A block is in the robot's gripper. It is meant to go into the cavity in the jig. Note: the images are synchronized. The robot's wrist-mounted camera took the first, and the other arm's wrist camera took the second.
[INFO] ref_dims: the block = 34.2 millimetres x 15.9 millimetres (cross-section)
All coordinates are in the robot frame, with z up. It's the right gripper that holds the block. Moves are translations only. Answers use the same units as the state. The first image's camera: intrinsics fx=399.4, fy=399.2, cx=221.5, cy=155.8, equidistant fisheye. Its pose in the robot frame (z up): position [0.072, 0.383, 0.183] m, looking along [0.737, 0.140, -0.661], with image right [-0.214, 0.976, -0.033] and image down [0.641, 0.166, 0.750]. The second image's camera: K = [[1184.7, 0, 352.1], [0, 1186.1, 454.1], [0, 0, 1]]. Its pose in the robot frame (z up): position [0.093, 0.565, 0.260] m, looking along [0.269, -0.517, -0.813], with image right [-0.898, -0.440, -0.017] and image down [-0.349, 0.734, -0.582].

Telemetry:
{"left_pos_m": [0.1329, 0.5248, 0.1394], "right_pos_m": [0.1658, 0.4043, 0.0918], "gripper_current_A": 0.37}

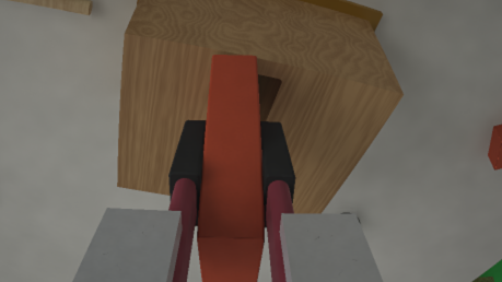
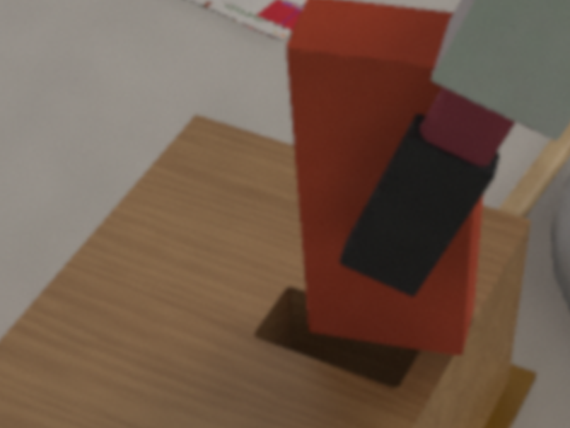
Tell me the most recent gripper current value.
0.37 A
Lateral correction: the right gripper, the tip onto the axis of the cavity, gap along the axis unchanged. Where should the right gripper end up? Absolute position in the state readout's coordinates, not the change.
[0.1744, 0.4126, 0.0918]
